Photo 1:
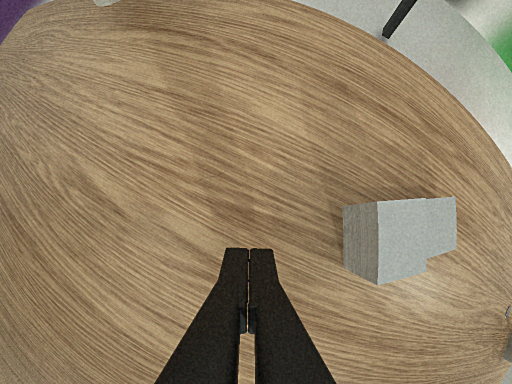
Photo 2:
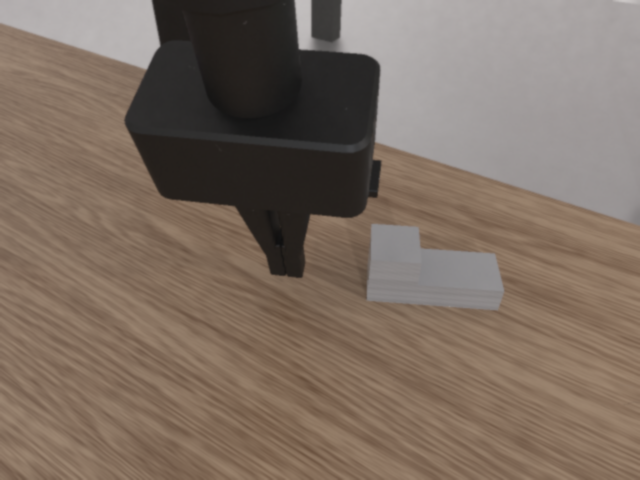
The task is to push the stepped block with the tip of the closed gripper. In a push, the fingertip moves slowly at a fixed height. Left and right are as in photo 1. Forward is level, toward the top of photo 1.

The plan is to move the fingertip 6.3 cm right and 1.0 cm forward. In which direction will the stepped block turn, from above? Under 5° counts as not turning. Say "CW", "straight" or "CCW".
straight

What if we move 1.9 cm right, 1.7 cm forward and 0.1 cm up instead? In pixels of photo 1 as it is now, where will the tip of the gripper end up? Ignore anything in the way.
(288, 226)

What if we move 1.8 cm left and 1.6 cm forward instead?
(210, 228)
